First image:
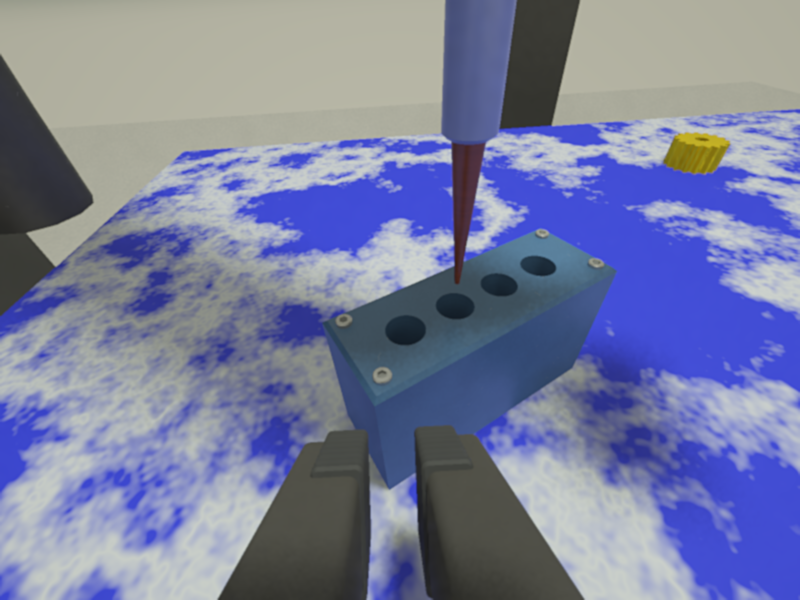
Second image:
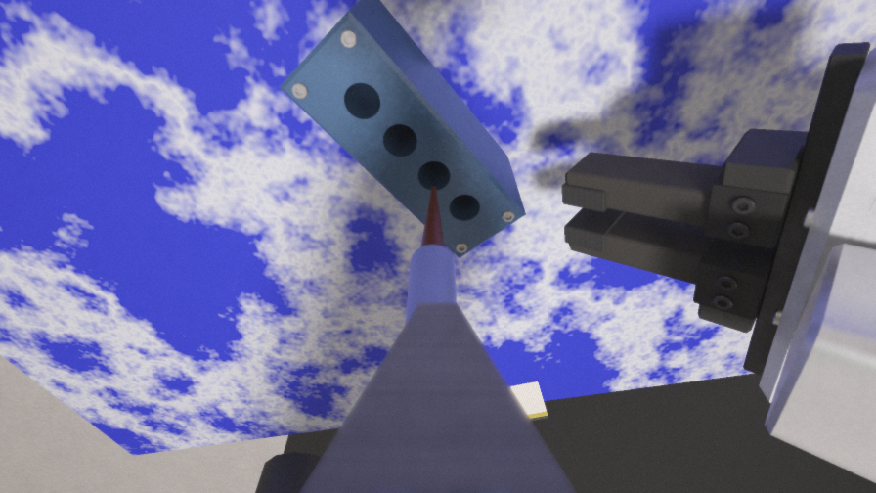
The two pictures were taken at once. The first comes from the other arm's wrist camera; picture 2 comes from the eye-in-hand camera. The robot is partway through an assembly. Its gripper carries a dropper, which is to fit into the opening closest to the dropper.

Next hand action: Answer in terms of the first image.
It's lined up and straight, so guide it straight in.
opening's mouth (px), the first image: [455, 305]
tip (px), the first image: [456, 282]
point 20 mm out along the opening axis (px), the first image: [459, 254]
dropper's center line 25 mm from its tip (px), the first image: [463, 207]
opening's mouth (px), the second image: [434, 176]
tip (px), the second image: [433, 188]
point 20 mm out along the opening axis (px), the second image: [433, 203]
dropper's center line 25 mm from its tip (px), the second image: [433, 226]
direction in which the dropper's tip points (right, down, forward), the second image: [0.00, -0.60, 0.80]
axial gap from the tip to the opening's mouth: 9.5 mm
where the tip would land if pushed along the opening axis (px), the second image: [434, 176]
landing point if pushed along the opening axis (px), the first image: [455, 305]

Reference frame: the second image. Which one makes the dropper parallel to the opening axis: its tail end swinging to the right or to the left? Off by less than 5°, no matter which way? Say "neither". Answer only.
neither
